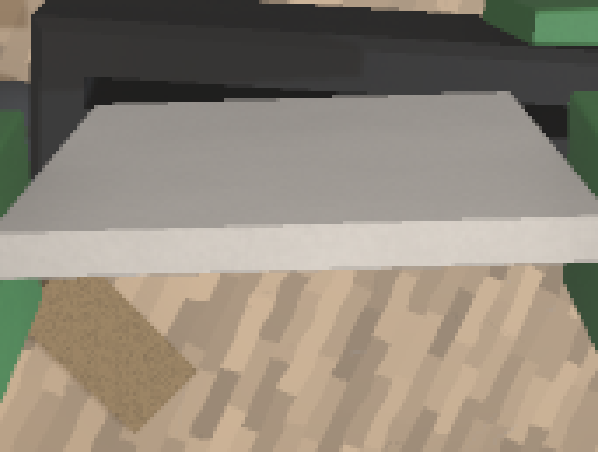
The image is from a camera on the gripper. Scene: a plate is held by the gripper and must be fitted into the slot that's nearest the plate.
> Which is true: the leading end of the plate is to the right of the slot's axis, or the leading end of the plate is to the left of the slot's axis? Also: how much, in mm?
right, 3 mm
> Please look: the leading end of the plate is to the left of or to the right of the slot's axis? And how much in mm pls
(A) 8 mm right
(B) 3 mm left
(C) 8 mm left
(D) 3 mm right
D
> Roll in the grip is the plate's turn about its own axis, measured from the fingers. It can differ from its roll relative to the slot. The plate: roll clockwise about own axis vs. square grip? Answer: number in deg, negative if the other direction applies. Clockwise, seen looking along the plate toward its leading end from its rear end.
0.0
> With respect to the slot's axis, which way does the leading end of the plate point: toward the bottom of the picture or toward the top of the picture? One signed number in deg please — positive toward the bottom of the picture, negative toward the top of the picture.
2.6
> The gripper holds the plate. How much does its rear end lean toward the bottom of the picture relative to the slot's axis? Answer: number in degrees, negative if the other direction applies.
-2.6
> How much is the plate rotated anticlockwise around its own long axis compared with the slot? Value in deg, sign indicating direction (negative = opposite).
5.8
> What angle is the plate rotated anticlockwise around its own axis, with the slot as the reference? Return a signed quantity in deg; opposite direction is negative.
5.8
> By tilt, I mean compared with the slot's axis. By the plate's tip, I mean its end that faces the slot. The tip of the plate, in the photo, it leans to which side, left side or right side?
right
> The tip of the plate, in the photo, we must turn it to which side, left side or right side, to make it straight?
left
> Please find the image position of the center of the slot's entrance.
[280, 104]
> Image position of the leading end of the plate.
[302, 113]
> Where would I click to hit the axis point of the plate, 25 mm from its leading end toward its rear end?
[301, 148]
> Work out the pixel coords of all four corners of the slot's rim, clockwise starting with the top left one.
[84, 76], [476, 100], [473, 132], [83, 108]
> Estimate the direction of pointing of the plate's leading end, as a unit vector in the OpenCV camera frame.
[0.02, -0.24, 0.97]
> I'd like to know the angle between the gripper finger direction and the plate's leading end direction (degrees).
6.4°
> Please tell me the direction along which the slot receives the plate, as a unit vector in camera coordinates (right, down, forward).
[-0.01, -0.29, 0.96]
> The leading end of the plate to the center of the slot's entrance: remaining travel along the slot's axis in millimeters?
Hard to tell from nearly end-on: roughly 0 to 17 mm. A side view would settle it.
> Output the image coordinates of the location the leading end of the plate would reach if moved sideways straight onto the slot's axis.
[281, 123]
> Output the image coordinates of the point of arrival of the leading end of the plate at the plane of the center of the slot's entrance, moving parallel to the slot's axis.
[300, 95]
